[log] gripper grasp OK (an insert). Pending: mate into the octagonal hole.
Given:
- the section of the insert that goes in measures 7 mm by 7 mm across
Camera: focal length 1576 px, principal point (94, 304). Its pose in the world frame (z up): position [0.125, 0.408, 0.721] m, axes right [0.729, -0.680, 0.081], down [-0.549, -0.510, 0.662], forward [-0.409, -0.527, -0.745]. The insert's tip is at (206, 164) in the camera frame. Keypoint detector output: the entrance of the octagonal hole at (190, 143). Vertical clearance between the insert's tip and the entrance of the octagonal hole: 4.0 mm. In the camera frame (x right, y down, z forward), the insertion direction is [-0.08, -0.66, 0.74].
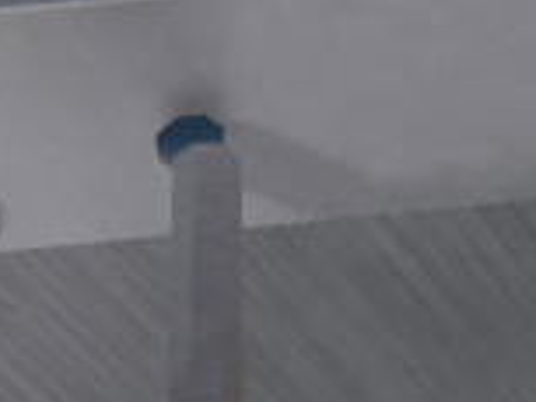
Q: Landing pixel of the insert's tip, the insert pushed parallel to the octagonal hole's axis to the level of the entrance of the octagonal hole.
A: (201, 142)

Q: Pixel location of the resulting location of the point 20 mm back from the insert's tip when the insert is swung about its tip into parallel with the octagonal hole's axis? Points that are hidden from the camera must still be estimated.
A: (234, 290)

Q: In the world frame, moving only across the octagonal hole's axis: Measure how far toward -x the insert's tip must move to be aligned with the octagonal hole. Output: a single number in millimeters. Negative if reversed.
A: 0.9

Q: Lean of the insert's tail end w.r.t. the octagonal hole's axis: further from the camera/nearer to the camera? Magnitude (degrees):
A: 7.5° further

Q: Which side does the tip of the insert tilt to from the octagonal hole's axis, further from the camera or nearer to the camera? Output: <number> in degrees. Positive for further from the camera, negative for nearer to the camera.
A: -7.5

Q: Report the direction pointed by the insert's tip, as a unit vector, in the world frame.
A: [0.21, 0.03, -0.98]

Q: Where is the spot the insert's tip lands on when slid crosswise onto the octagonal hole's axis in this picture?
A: (195, 165)

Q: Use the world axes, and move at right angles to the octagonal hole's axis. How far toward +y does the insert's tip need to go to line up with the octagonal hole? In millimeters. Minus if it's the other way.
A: 0.7

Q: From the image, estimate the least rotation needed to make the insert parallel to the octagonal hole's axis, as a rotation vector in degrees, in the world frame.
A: [-2, 12, 0]

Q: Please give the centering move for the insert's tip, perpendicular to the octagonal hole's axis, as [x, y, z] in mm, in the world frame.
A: [-0.9, 0.7, 0.0]
